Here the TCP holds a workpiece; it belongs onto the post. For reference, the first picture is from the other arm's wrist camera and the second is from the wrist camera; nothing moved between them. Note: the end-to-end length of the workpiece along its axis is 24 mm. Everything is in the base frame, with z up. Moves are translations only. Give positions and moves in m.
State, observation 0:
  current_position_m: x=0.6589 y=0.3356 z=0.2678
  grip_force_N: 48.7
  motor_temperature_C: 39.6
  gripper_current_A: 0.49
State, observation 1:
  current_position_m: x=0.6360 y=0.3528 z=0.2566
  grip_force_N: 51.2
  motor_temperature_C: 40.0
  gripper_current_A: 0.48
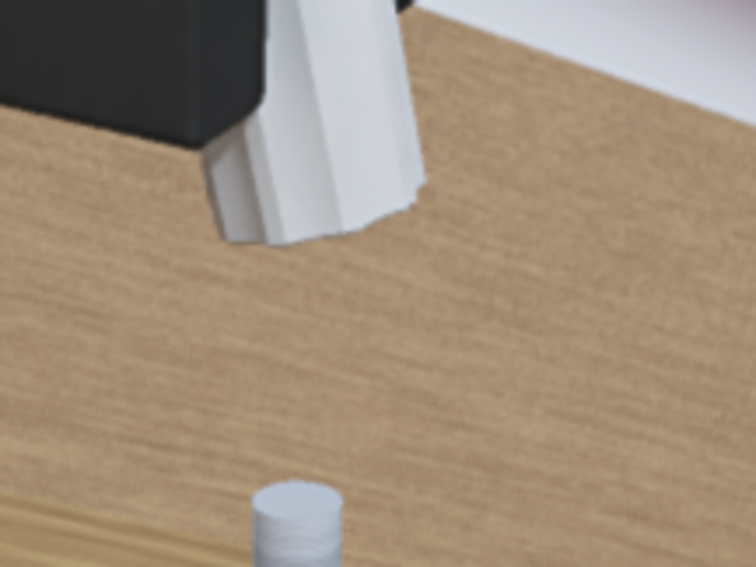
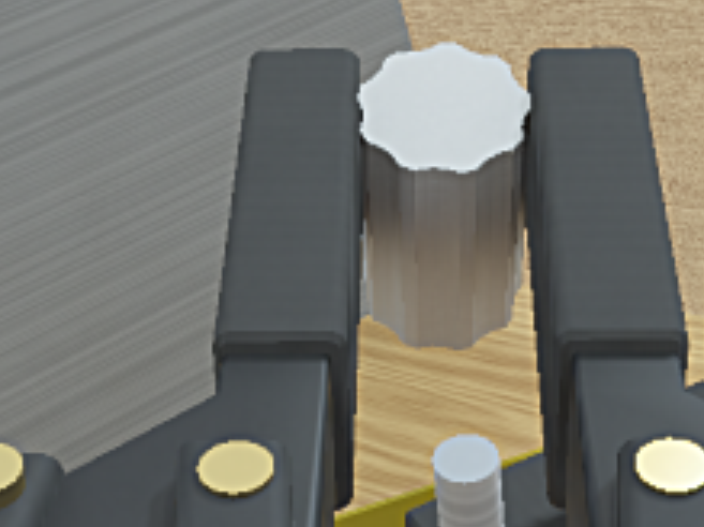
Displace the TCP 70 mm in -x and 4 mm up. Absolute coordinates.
x=0.5660 y=0.3528 z=0.2606

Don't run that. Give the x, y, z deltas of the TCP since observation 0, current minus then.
x=-0.0229 y=0.0172 z=-0.0112
